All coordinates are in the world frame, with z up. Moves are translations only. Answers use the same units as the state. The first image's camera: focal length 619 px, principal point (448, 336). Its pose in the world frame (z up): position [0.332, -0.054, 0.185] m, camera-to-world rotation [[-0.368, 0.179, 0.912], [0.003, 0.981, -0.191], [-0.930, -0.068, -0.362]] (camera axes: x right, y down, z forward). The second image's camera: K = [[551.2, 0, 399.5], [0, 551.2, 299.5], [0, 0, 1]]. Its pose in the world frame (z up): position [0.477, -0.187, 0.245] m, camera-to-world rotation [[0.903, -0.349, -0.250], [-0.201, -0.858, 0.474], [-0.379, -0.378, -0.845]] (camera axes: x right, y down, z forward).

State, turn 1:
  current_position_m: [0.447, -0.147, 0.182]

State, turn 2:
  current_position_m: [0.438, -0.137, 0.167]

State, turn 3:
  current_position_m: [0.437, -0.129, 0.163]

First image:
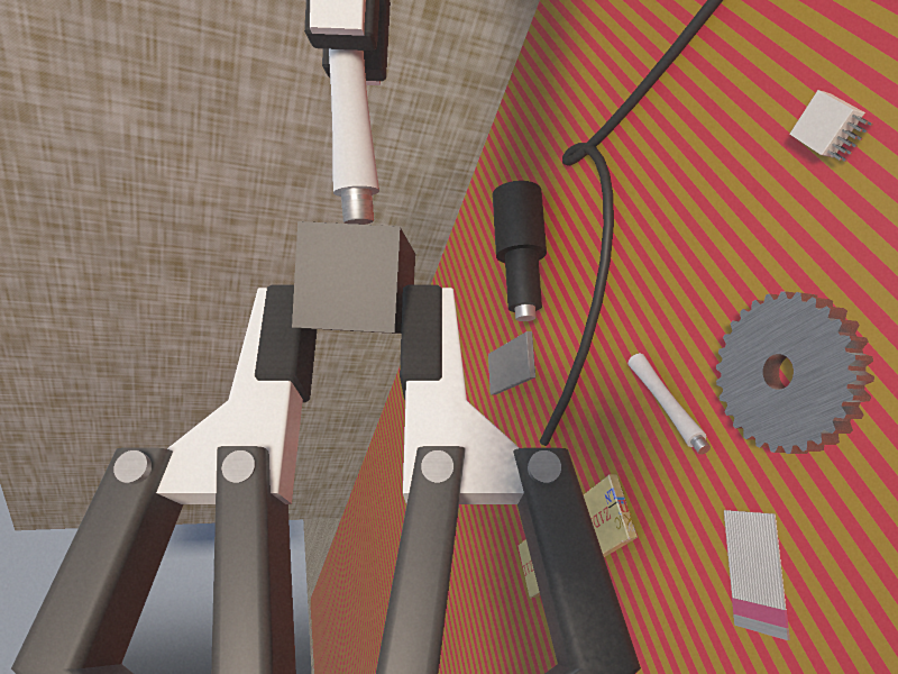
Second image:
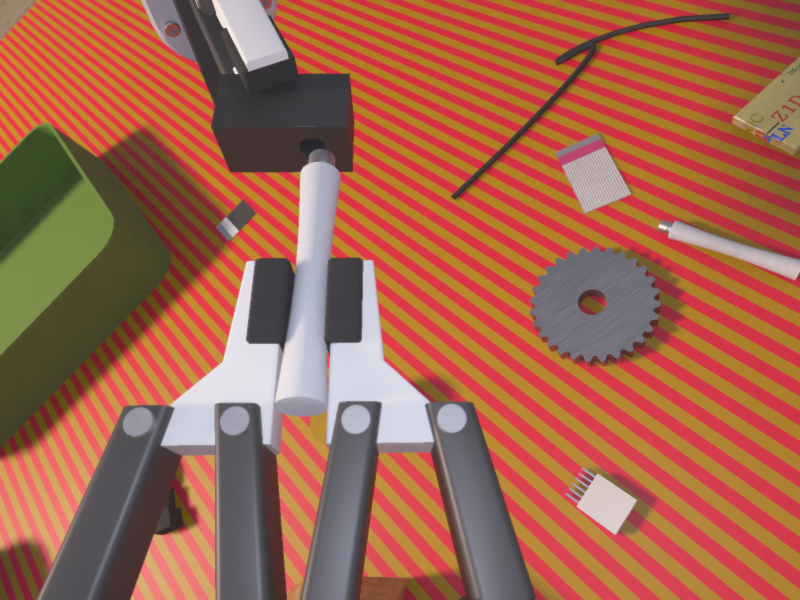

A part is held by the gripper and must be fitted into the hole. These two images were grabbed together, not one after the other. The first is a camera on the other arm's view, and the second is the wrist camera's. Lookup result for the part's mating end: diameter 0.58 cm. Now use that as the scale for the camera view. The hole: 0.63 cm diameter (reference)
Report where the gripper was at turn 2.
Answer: [0.438, -0.137, 0.167]
